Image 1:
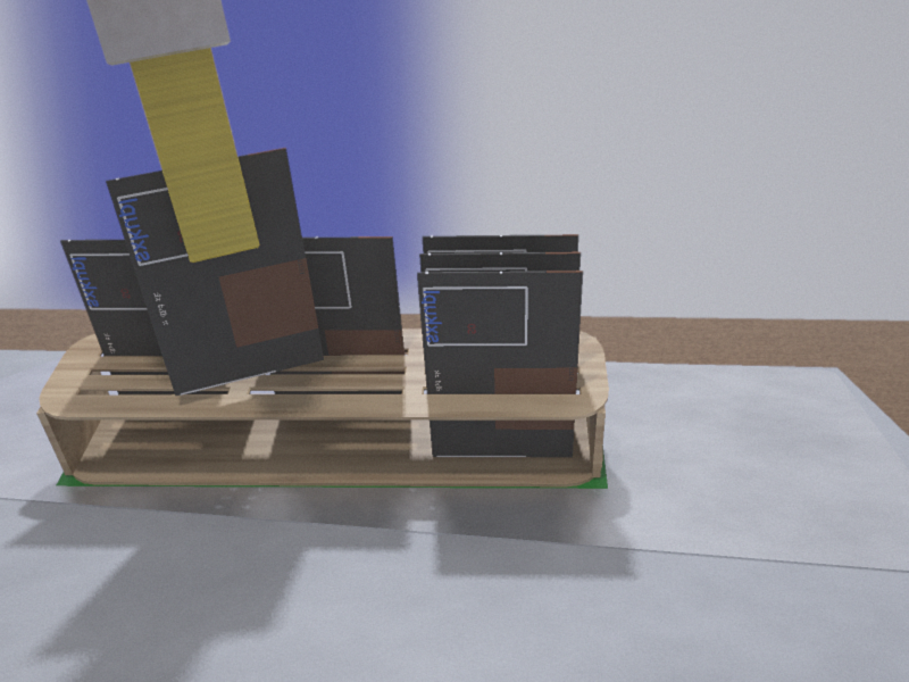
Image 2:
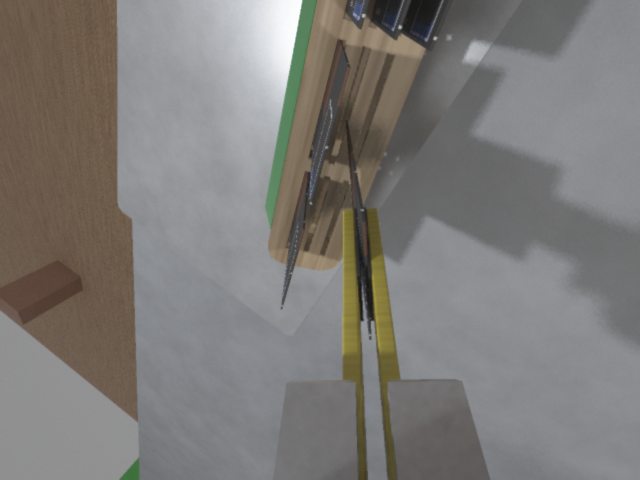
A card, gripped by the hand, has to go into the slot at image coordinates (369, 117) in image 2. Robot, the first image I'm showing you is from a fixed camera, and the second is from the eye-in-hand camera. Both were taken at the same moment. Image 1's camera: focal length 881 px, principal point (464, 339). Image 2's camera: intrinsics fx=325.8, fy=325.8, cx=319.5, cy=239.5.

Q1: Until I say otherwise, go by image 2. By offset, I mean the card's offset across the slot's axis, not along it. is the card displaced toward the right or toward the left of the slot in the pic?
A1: toward the left

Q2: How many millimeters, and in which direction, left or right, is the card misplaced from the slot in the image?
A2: 15.0 mm, left

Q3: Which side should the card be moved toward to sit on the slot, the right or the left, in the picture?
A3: right

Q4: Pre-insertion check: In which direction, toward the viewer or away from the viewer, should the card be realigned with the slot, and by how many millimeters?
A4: Toward the viewer, 22.3 mm

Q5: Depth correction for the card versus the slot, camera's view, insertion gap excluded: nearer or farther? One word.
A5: nearer

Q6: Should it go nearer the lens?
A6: Yes

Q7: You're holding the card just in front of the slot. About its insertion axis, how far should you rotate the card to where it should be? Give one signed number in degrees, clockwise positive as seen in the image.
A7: +21.6°
